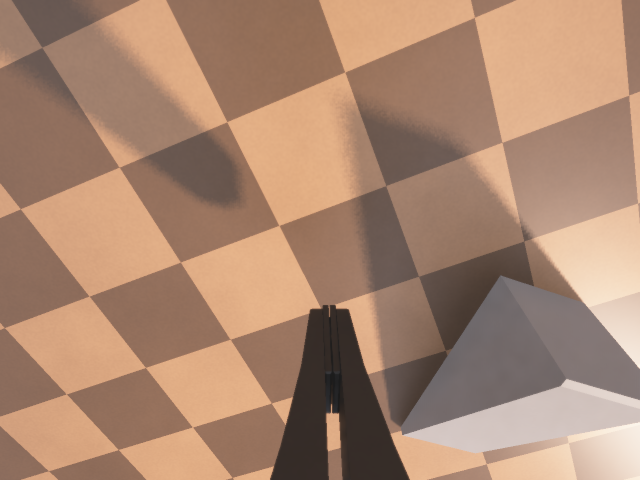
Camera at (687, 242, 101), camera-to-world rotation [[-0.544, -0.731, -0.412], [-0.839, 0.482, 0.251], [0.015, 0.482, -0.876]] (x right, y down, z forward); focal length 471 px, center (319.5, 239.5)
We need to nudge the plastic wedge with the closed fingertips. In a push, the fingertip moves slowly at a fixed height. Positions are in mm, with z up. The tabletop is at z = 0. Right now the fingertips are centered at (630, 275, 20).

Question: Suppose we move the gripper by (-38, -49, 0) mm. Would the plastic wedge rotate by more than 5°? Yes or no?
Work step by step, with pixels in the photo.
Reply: The push goes from (328, 324) to (601, 340).
In the photo, it goes mostly right.
The center of mass is at (516, 381). Projected to the push's height, it's at (528, 404).
The push's line passes above the center of mass.
Pushing right, above the center of mass, turns it clockwise.
Answer: Yes
